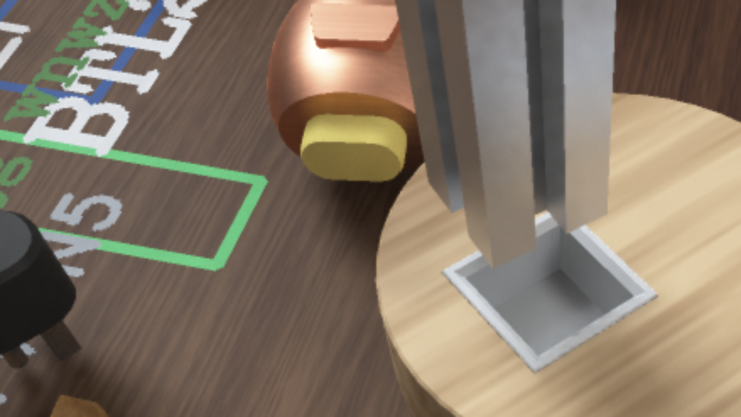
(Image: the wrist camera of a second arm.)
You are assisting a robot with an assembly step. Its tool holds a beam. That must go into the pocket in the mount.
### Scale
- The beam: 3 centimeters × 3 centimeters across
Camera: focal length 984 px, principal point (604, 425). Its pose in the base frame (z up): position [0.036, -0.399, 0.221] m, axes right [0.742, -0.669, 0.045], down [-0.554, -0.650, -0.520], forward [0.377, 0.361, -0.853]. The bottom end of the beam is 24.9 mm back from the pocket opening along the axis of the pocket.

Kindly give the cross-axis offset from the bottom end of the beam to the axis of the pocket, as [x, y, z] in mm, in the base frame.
[3.0, -7.9, 0.0]

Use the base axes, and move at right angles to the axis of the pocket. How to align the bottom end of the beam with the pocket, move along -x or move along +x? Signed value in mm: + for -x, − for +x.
-3.0

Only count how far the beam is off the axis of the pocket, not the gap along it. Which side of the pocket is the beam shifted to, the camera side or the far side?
The far side, 4.3 mm.

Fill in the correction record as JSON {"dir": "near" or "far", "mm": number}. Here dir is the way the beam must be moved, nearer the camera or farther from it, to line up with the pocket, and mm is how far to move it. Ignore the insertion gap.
{"dir": "near", "mm": 4.3}

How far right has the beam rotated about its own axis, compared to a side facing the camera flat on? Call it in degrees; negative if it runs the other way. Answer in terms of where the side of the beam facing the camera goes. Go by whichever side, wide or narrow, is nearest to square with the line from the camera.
27

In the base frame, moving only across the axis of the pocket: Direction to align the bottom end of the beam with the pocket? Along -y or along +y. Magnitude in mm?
7.9 mm -y

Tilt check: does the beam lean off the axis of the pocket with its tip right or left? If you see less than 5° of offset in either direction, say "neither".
neither

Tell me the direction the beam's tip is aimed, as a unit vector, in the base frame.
[0.04, 0.01, -1.00]

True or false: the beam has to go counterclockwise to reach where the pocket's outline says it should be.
True.

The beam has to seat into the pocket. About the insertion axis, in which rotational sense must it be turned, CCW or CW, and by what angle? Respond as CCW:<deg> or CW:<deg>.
CCW:6

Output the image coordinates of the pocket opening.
(549, 282)

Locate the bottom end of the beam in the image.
(517, 198)

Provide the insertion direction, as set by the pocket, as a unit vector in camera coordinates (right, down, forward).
[-0.04, 0.52, 0.85]

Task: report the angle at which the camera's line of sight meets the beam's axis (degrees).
43

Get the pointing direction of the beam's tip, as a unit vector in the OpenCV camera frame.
[-0.03, 0.49, 0.87]

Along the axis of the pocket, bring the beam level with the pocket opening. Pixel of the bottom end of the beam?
(520, 269)
